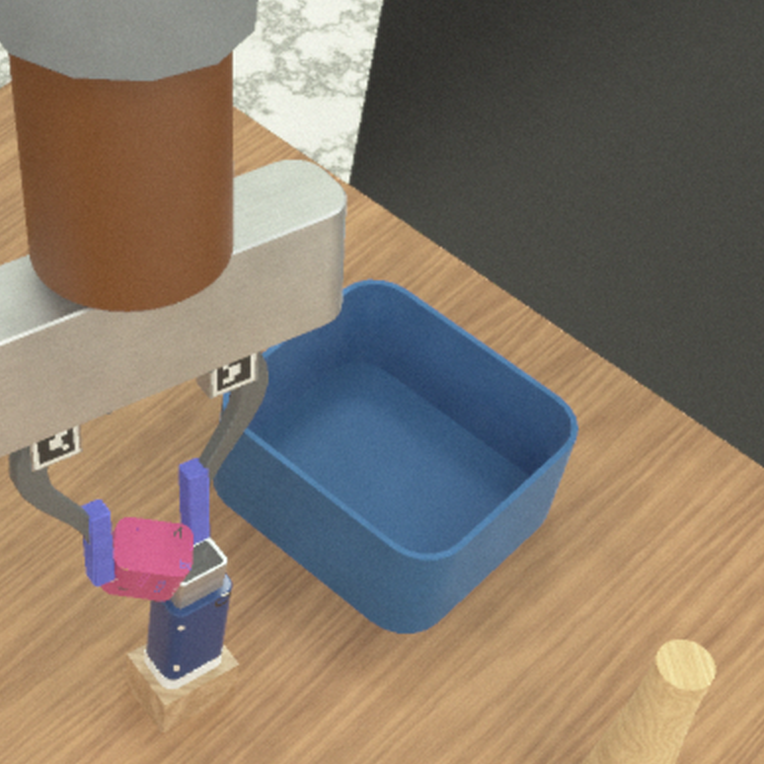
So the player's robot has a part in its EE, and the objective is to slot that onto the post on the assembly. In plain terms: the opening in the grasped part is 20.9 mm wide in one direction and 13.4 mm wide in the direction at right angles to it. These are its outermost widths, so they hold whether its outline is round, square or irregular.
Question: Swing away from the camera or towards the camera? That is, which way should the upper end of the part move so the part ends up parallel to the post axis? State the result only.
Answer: away
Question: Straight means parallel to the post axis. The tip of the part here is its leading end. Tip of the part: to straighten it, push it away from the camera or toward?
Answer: Toward
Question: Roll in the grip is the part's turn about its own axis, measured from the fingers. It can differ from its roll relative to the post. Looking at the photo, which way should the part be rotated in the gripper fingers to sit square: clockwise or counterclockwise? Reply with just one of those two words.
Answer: counterclockwise
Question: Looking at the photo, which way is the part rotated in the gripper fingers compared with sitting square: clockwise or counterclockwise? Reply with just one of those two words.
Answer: clockwise
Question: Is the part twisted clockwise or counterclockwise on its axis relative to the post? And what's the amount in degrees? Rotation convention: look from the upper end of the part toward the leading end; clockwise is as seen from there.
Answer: 35.9° clockwise
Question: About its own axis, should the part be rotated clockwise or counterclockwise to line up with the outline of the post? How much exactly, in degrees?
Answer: 35.9° counterclockwise
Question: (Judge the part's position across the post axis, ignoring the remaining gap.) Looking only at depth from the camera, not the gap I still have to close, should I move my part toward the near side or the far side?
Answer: Toward the far side.
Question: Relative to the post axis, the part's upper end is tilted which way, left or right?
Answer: right
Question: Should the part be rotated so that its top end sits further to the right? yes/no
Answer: no
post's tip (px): [195, 561]
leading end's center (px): [138, 572]
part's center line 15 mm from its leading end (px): [146, 558]
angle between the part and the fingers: 26.4°
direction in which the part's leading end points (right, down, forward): [-0.16, 0.38, 0.91]
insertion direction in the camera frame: [-0.02, 0.60, 0.80]
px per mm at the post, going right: 2.9
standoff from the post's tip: 4 mm
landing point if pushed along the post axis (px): [137, 578]
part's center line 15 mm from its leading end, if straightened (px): [140, 547]
